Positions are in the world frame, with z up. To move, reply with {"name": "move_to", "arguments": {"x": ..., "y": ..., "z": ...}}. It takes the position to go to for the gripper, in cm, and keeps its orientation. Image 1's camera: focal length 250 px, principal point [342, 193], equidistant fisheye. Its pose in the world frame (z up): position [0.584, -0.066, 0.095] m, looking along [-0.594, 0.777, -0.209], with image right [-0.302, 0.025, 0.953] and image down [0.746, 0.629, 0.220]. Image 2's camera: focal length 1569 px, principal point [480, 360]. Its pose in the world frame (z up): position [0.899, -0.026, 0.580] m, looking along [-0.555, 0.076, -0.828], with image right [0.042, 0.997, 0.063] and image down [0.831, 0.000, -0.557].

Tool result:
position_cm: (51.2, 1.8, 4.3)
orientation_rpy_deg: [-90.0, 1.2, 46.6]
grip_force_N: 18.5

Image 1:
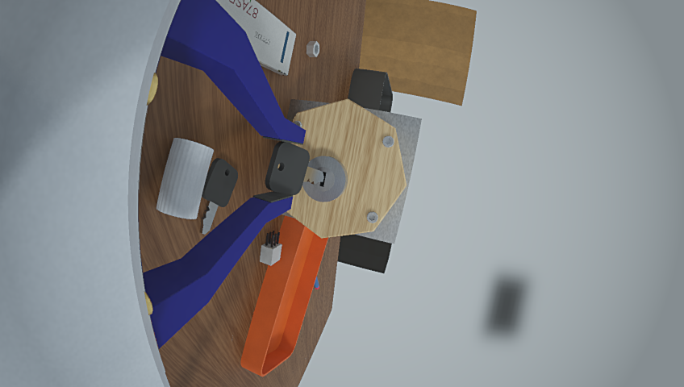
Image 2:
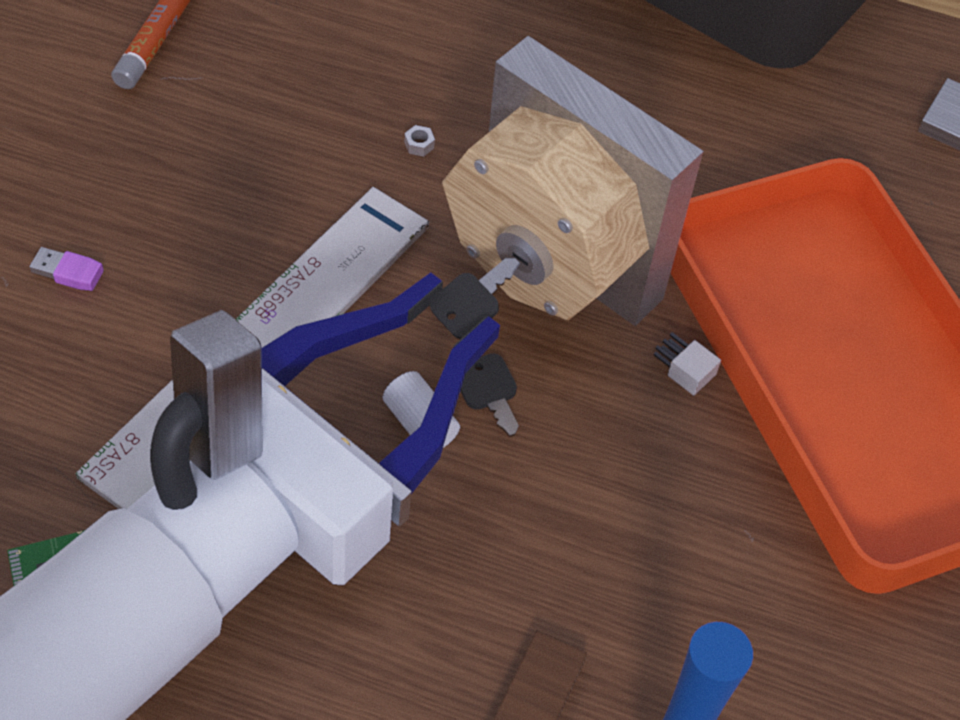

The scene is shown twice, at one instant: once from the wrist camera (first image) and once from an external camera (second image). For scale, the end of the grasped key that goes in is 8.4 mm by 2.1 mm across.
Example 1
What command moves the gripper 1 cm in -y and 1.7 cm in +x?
{"name": "move_to", "arguments": {"x": 52.9, "y": 0.8, "z": 4.3}}
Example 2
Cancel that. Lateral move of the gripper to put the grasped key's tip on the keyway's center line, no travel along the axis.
{"name": "move_to", "arguments": {"x": 51.2, "y": 1.8, "z": 4.3}}
